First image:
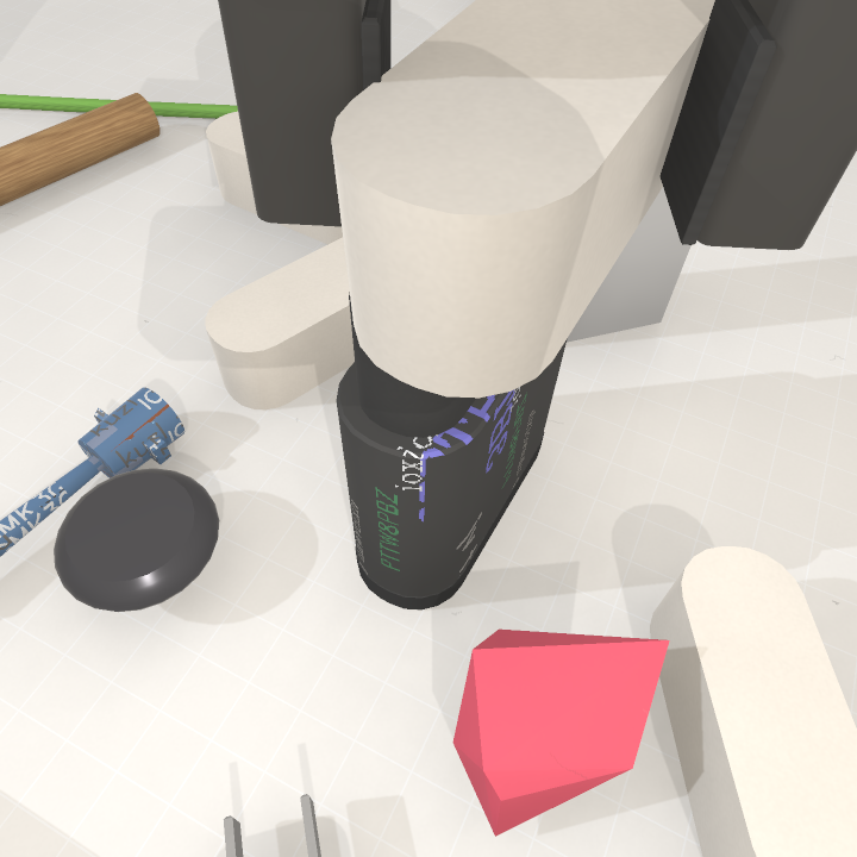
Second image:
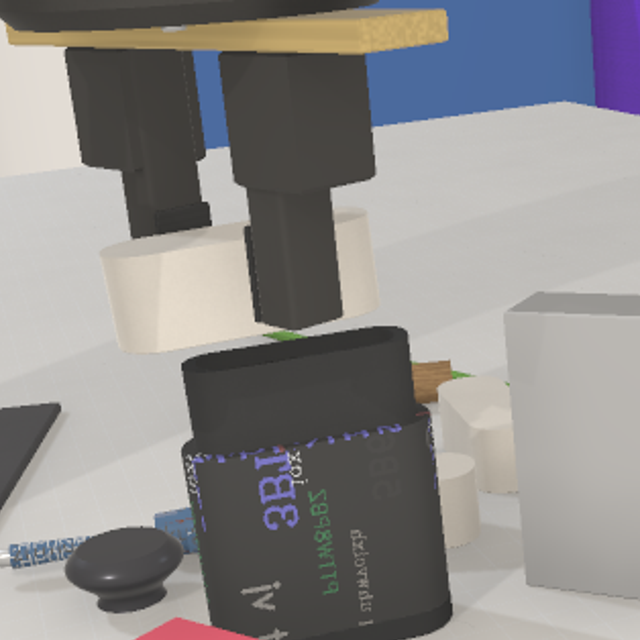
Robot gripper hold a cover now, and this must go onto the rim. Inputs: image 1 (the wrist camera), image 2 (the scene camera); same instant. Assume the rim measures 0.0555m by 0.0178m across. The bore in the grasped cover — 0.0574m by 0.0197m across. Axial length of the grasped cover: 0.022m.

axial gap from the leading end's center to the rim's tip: 10.6 mm
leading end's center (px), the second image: (251, 324)
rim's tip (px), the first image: (480, 220)
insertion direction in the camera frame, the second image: [0.09, 0.93, 0.36]
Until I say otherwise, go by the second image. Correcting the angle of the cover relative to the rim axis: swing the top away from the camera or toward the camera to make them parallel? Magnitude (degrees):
0°
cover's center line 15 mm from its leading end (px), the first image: (550, 107)
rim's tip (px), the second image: (296, 348)
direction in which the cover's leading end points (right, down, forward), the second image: [0.11, 0.93, 0.36]
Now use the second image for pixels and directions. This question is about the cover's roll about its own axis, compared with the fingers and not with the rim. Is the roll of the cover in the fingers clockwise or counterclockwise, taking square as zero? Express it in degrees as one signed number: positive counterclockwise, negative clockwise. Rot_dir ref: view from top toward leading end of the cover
-28
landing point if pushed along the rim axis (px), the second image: (258, 368)
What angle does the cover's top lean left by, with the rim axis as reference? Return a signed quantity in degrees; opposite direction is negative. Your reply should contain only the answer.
+1
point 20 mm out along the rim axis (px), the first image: (493, 85)
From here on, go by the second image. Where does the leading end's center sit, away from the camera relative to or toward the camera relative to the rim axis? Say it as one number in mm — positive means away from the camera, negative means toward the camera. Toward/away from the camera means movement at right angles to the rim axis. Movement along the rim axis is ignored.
-13.4
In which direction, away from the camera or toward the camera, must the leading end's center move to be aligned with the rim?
away
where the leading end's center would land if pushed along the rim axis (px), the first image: (522, 290)
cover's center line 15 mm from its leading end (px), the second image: (240, 260)
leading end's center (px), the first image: (533, 224)
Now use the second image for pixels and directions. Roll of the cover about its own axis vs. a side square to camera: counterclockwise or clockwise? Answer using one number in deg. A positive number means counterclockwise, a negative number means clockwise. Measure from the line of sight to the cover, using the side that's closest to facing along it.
+6
